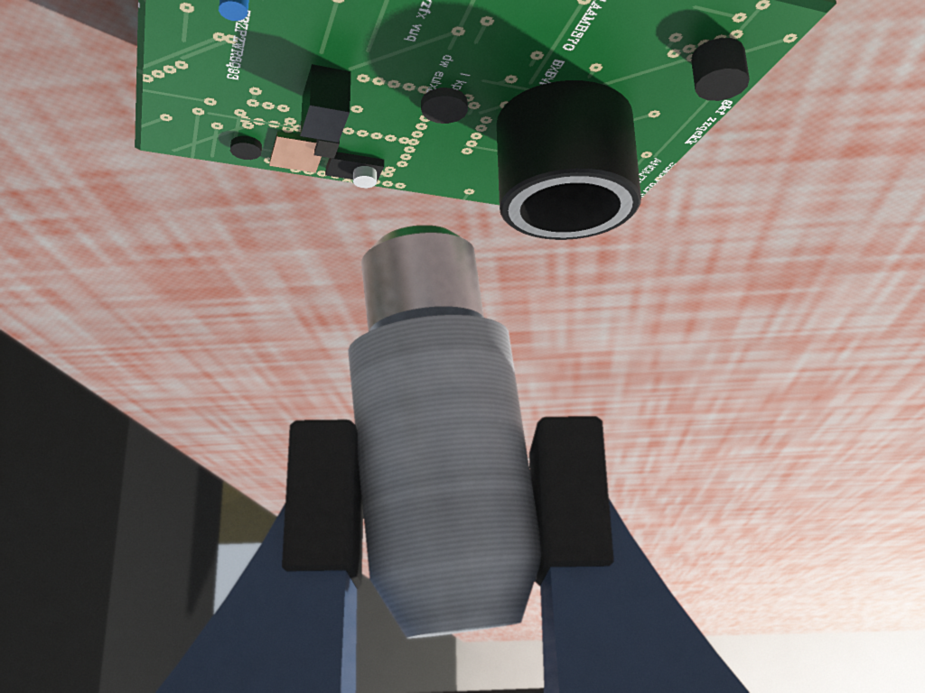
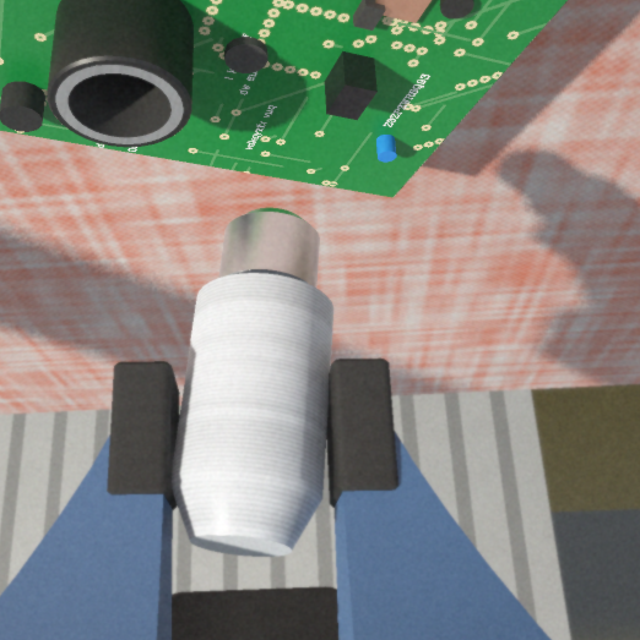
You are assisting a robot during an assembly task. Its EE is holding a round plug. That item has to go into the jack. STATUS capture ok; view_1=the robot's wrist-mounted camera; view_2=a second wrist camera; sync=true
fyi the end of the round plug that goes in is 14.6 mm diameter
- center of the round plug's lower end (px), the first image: x=416, y=242
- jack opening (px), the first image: x=570, y=208
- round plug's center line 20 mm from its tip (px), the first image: x=434, y=390
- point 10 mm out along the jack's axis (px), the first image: x=574, y=269
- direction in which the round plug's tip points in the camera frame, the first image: [-0.13, -0.94, 0.32]
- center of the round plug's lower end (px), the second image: x=273, y=226
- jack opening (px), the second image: x=120, y=107
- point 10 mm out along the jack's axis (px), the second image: x=116, y=164
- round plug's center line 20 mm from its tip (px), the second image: x=261, y=344
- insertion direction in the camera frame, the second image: [-0.02, -0.91, 0.42]
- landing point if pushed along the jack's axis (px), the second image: x=271, y=159
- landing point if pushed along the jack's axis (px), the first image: x=416, y=160

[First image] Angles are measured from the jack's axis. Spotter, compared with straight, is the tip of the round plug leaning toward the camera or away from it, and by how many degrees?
Toward the camera, 3°

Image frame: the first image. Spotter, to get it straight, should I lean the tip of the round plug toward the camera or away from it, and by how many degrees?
Away from the camera, 3°

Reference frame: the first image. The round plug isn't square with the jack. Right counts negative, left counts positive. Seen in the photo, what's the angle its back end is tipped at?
-6°

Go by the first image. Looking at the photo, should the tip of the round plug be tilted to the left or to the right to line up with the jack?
To the right.

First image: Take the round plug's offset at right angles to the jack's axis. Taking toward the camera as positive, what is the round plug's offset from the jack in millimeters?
14.9 mm
